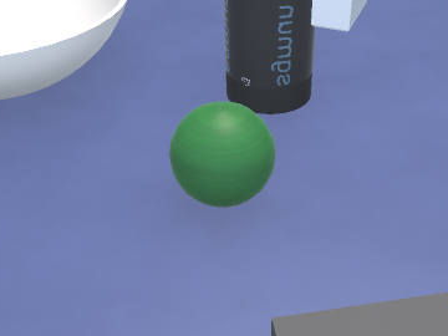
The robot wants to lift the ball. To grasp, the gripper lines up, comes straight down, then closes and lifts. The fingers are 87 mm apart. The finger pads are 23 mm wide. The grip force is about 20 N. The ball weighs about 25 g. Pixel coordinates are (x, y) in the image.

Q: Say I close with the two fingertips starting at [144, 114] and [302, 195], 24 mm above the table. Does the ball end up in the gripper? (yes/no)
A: yes
